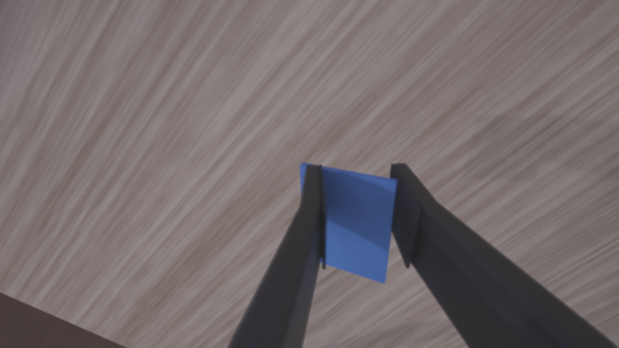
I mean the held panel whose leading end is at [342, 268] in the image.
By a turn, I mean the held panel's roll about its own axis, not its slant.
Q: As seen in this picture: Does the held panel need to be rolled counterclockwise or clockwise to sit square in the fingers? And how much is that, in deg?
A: 27 deg counterclockwise
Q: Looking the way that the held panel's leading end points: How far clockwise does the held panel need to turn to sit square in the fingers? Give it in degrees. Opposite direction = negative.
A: -27
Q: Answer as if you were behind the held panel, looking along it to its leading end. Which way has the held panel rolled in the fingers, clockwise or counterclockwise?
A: Clockwise
